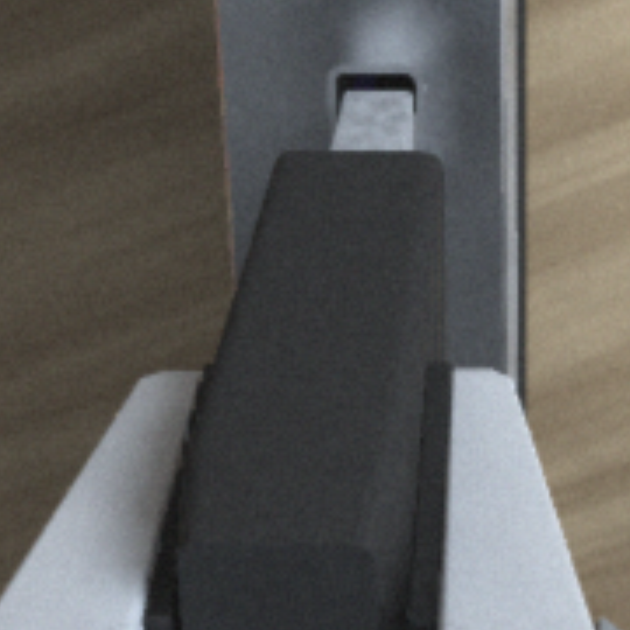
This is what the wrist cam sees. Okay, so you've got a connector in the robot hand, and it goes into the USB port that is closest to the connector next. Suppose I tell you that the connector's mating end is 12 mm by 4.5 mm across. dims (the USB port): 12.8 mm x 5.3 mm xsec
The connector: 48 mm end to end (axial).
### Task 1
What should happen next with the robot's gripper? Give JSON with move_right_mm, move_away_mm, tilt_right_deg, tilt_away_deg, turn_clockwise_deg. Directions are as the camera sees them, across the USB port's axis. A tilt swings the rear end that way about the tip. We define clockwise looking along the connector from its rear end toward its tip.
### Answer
{"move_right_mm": -0.4, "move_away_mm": 0.0, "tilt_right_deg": 0, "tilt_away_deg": 0, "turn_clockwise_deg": 0}

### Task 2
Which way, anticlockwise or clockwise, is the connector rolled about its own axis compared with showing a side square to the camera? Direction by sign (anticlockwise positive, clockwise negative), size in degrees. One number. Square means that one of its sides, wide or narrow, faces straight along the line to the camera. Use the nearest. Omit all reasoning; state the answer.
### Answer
11.7

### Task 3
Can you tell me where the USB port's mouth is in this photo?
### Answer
[378, 160]

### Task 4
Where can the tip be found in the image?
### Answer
[381, 173]

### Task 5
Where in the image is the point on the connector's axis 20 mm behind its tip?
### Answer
[349, 332]

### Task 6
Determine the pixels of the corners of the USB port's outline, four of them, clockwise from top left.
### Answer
[334, 72], [415, 73], [419, 245], [341, 244]

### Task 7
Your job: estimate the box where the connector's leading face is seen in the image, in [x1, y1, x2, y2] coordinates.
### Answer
[344, 89, 417, 253]

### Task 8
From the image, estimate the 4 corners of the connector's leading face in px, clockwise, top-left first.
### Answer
[344, 89], [413, 90], [417, 253], [350, 253]

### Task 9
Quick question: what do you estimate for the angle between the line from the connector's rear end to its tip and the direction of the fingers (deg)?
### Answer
2.4

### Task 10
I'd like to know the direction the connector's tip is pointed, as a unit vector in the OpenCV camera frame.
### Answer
[0.02, -0.39, 0.92]

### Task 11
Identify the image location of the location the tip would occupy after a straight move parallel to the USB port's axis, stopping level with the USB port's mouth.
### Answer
[383, 160]

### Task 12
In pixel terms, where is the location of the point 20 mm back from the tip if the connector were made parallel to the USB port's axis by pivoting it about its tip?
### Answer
[351, 333]
